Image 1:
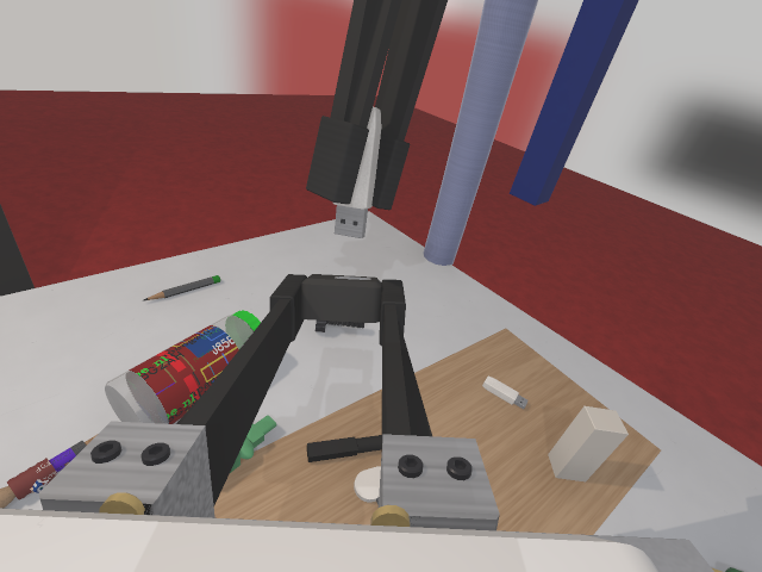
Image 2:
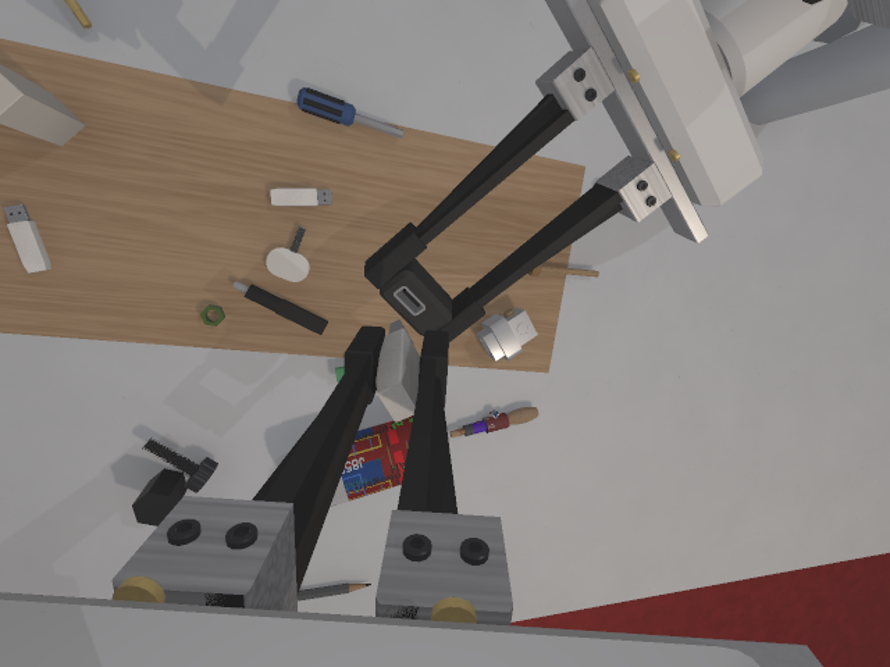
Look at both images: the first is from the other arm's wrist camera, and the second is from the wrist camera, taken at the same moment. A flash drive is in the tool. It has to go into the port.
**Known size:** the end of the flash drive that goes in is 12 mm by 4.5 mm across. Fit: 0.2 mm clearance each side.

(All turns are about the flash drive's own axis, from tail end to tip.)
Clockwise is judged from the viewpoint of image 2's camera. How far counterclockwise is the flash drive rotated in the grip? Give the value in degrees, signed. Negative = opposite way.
29

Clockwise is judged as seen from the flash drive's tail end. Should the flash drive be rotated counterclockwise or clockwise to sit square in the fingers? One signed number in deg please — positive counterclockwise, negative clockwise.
-29

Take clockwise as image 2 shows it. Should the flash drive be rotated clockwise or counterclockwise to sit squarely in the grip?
Clockwise
